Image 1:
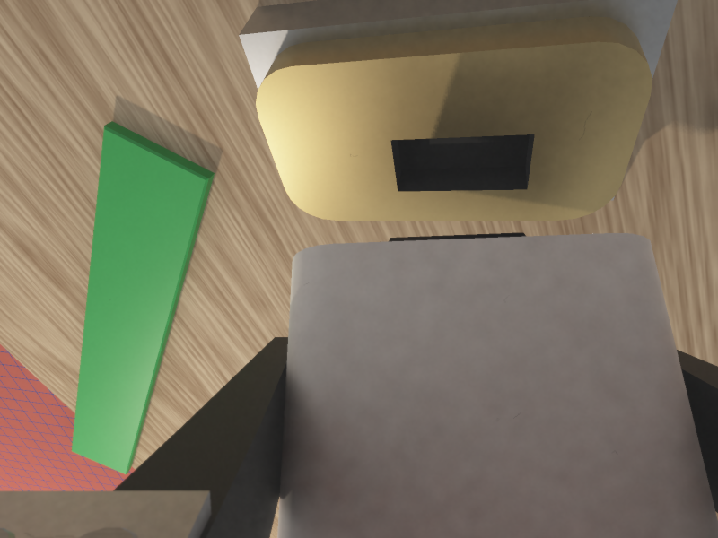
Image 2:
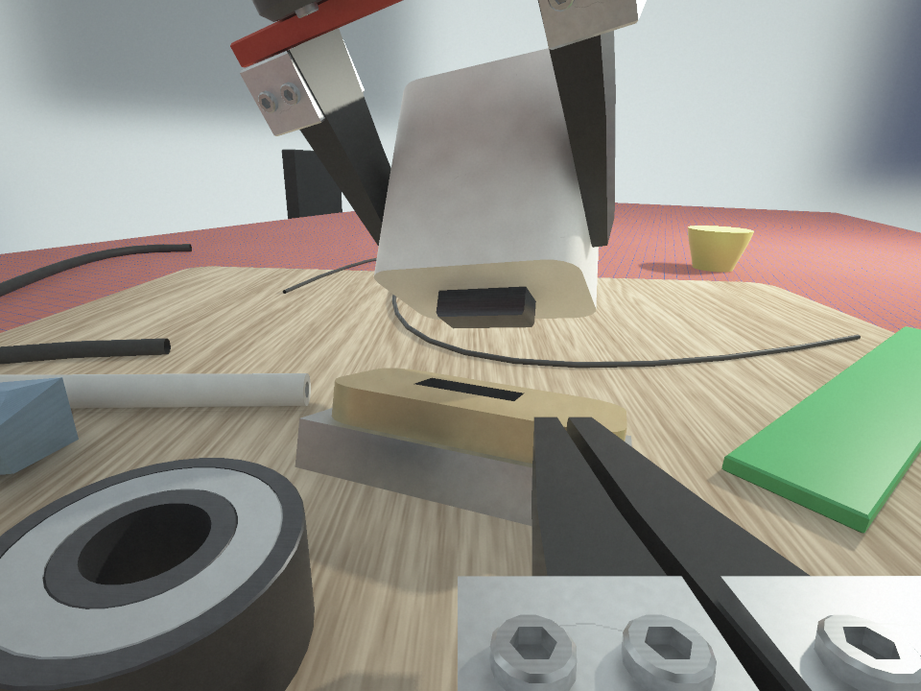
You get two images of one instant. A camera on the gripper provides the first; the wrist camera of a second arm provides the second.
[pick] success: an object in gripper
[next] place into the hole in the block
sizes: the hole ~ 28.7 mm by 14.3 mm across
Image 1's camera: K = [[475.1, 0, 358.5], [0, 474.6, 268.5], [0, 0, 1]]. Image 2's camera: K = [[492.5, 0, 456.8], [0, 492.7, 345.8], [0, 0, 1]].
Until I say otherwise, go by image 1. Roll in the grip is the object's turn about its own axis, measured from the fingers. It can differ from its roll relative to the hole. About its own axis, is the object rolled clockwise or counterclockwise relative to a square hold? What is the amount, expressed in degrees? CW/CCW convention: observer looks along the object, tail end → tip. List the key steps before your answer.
Across its tip, its midline runs from (391, 249) to (516, 244)
Square in the fingers, that would run from (391, 246) to (515, 246)
So it's rolled about 5° counterclockwise
So: counterclockwise, 5°
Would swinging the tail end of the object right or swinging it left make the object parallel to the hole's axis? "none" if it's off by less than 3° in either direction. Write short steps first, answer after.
Tip at (453, 246)
30 mm back along its center line: (465, 402)
If it were straight, that would be at (445, 385)
The difference has a component of 22.0 px right
At about 6.07 px/mm, that's 22.0 / 6.07 = 3.6 mm
Its tail end leans asin(3.6 / 30) = 7° that way, so its tip points left
So: left
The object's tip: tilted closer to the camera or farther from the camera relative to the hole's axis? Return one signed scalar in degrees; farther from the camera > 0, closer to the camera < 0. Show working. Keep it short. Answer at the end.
If it were straight, the object would be seen about 48° from end-on
It's seen about 67° from end-on
Its tail end leans 67 - 48 = 19° farther from the camera, so its tip points closer to the camera
So: -19
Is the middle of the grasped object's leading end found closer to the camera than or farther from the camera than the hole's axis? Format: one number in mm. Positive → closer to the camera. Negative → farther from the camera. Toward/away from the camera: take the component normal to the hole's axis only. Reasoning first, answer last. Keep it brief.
Image 1: tip at (453, 246), hole at (460, 165)
Image 2: tip at (484, 322), hole at (469, 388)
Let g be the gap along the axis, d the offset away from image 1's camera, and s the offset to the right in image 1
s ≈ -0.5 mm
In image 1 it looks 15.9 mm out along the axis: 0.62 g + 0.78 d = 15.9
In image 2 it looks 19.4 mm out along the axis: 0.98 g + 0.17 d + 0.06 s = 19.4
Solving: g = 18.9 mm, d = 5.4 mm
So: -5.4
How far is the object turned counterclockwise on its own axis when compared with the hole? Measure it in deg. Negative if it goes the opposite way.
-6
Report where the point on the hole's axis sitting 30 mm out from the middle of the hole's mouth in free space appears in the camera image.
(454, 273)
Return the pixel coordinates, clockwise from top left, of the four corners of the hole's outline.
(390, 140), (534, 134), (527, 189), (397, 191)
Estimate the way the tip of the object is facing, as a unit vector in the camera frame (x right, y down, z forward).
[0.00, -0.93, 0.36]
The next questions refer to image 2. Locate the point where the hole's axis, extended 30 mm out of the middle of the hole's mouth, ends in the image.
(481, 281)
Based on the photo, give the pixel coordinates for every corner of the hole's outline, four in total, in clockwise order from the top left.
(412, 384), (431, 377), (524, 393), (514, 401)
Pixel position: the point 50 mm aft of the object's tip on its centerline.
(499, 169)
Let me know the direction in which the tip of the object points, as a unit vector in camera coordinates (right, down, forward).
[-0.11, 0.96, -0.25]
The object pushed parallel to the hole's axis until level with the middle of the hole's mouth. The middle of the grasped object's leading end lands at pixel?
(477, 386)
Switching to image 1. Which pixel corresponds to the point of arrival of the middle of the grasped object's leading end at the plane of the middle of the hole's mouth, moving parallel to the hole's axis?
(457, 184)
